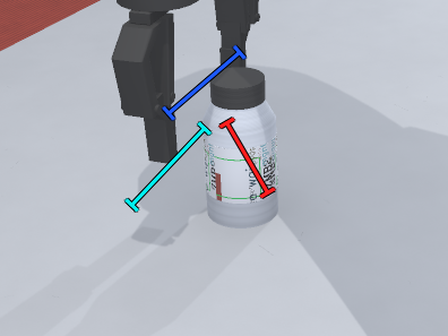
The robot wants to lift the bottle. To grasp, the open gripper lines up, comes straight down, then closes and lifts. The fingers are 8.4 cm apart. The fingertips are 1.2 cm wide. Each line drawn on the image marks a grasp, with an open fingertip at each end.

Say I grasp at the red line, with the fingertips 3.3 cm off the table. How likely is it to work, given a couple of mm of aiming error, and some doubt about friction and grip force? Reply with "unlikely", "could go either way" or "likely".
likely
